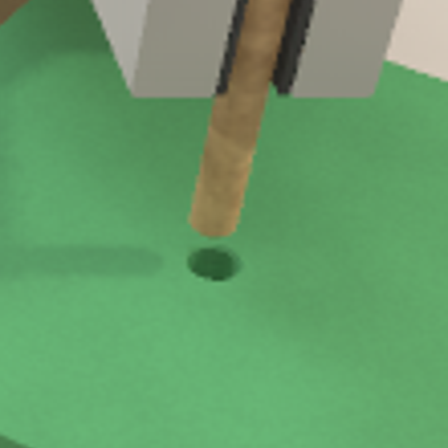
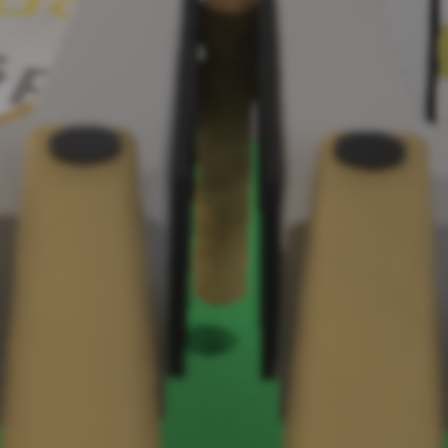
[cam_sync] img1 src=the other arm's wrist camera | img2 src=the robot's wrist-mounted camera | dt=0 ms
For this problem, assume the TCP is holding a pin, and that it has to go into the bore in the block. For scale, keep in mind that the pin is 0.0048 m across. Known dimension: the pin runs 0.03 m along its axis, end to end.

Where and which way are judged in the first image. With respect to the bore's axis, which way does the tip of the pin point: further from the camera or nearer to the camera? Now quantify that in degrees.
0°
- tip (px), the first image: (211, 227)
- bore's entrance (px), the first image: (213, 261)
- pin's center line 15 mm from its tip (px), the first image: (240, 99)
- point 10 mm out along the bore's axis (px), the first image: (233, 181)
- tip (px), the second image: (219, 296)
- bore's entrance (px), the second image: (207, 336)
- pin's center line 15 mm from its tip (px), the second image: (225, 150)
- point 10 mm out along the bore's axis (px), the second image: (209, 242)
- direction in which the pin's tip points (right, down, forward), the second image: [-0.03, 0.92, 0.39]
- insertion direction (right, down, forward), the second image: [-0.02, 0.92, 0.39]
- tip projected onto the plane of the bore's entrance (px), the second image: (218, 336)
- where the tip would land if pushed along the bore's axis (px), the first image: (203, 261)
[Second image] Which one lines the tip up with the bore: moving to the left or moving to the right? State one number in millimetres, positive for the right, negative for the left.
-1.0
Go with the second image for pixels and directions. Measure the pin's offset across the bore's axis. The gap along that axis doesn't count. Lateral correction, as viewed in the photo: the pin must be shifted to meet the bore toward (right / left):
Left
